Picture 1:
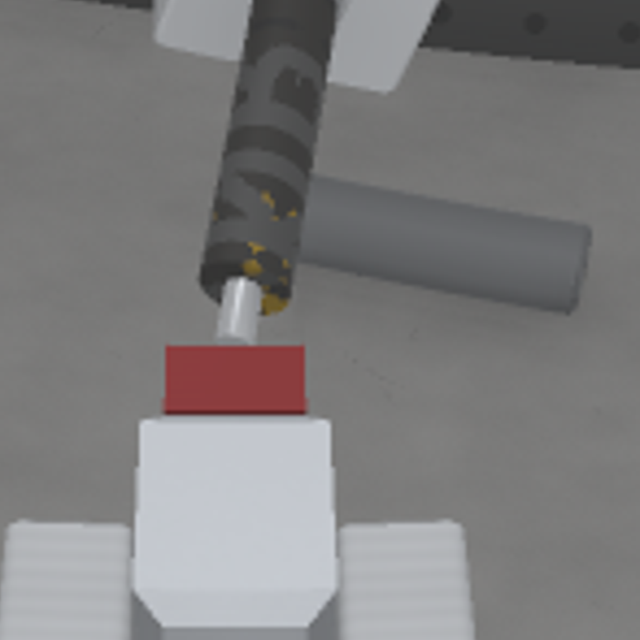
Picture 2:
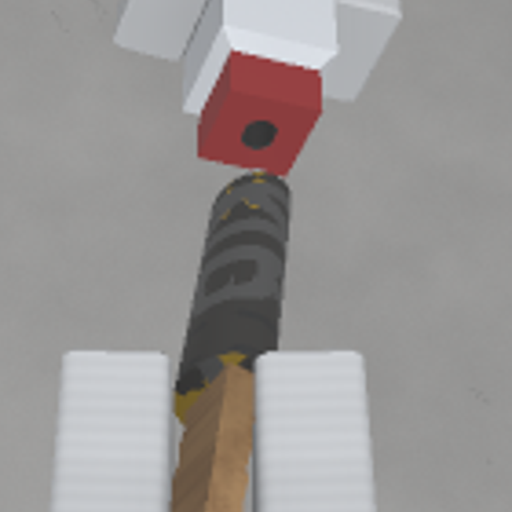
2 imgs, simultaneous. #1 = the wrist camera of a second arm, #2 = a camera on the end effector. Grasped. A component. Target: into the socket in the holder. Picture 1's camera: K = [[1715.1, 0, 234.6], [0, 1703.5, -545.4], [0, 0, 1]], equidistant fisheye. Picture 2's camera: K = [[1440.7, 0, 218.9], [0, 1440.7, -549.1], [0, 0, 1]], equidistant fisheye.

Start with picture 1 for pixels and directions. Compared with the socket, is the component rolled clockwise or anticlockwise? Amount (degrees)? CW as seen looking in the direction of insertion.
Unclear from this view: somewhere between 30 degrees clockwise and 2 degrees anticlockwise. A closer look or another angle would help.
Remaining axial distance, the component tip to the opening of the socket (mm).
5.5 mm
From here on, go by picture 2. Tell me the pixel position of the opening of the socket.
(259, 135)
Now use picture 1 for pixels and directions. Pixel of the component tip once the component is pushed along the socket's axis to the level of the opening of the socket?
(233, 399)
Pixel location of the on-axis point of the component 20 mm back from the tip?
(272, 136)
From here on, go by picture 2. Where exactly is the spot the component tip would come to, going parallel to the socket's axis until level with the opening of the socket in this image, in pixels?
(254, 145)
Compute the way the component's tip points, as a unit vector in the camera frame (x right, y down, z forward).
[0.10, -0.06, 0.99]
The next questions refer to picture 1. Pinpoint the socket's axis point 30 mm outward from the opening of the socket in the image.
(235, 117)
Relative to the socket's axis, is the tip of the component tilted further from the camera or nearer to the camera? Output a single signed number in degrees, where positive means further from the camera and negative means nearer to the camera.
+14
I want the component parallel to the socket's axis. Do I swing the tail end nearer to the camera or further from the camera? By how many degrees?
14 degrees further
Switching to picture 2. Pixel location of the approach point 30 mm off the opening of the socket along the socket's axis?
(260, 365)
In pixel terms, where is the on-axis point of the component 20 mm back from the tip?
(238, 296)
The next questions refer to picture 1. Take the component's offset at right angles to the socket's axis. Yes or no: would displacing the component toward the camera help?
Yes
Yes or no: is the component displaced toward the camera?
No
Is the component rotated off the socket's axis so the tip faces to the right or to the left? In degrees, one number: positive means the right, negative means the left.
-9
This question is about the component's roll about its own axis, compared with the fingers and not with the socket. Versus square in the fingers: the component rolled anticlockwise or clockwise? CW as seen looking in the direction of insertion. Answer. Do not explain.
Clockwise
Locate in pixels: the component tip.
(233, 345)
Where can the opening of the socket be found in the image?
(235, 387)
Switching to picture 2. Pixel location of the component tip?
(254, 182)
